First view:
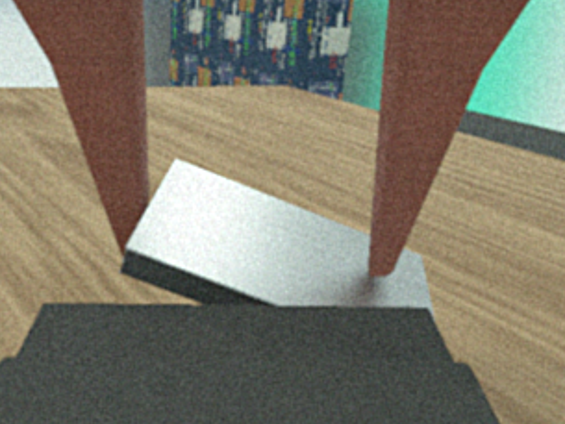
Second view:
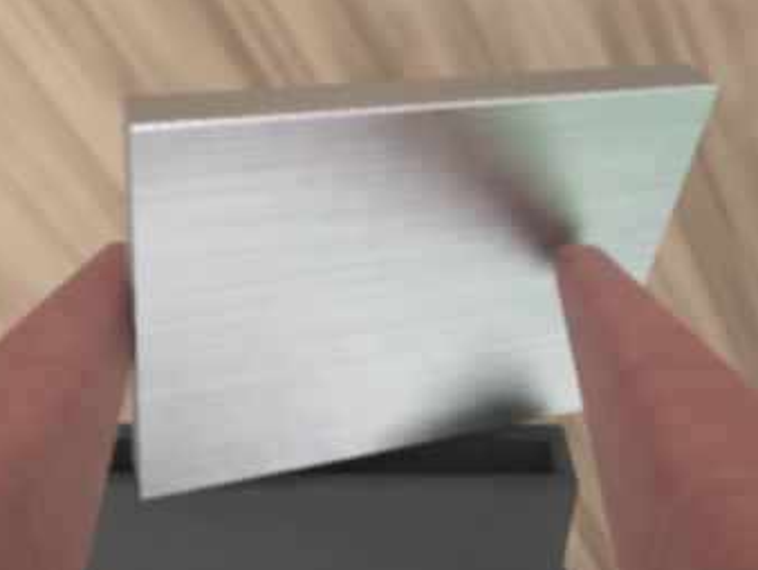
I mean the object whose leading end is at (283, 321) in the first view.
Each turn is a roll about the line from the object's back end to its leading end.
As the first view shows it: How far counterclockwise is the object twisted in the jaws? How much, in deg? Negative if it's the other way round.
-19
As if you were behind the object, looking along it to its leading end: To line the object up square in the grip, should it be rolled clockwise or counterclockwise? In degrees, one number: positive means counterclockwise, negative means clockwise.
-19
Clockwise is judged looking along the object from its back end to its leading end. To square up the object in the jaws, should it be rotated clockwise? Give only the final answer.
Yes
